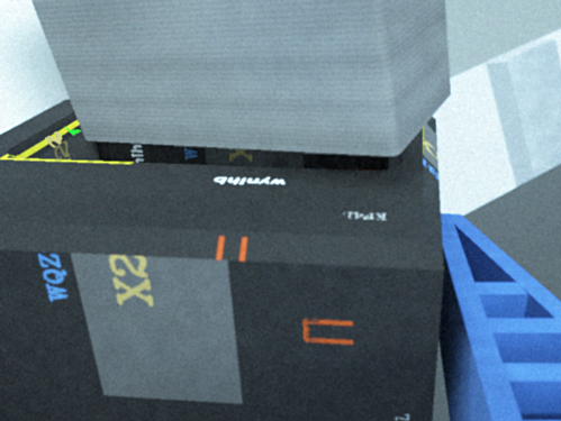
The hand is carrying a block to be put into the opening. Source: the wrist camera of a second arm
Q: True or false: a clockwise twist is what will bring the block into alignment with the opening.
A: False
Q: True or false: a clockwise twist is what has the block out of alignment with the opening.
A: True
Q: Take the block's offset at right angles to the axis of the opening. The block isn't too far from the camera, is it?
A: No, it isn't.
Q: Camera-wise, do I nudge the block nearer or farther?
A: farther
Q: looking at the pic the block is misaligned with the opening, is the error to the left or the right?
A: to the right
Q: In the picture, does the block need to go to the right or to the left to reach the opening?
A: It needs to go to the left.
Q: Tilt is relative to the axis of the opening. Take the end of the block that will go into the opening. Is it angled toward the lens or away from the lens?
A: Away from the lens
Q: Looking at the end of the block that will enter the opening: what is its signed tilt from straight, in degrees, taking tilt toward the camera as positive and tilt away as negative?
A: -3°
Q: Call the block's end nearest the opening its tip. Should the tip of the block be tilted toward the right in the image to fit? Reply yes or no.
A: no
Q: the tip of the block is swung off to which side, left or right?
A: right
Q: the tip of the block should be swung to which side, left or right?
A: left
